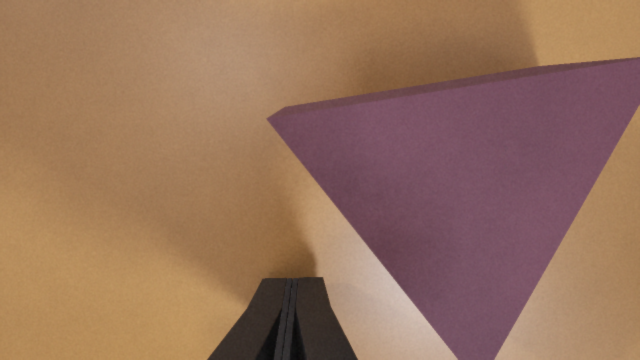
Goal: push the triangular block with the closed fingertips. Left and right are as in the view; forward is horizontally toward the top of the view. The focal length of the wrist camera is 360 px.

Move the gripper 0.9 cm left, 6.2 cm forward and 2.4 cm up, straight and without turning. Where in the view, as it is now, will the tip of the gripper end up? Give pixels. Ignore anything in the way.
(240, 127)

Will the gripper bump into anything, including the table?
Yes.
